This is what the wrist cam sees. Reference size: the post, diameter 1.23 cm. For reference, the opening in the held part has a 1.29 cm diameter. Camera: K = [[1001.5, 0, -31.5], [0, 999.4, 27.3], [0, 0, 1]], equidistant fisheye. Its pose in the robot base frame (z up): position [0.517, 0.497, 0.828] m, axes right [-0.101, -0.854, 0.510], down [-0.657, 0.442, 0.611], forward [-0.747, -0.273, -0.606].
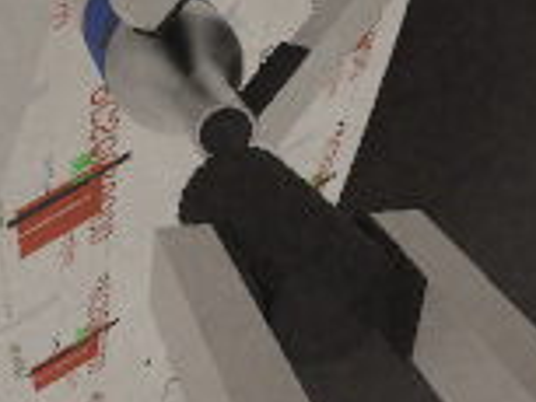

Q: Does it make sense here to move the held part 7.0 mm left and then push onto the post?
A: No. That move goes the wrong way. Tilt the held part's tail end 10° left, pivoting on its leading end. Move the held part 7.0 mm right. Then guide it straight on.

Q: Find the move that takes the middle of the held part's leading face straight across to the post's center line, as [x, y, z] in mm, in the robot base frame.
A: [-1.2, -5.9, 3.6]

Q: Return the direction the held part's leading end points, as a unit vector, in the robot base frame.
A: [-0.50, -0.22, -0.84]

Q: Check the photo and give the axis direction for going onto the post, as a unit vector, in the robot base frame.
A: [-0.55, -0.35, -0.75]
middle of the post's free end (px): (226, 133)
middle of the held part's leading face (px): (234, 201)
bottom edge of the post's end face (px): (223, 164)
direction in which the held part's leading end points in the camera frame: [-0.19, -0.28, 0.94]
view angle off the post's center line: 26°
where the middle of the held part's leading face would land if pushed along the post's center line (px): (189, 132)
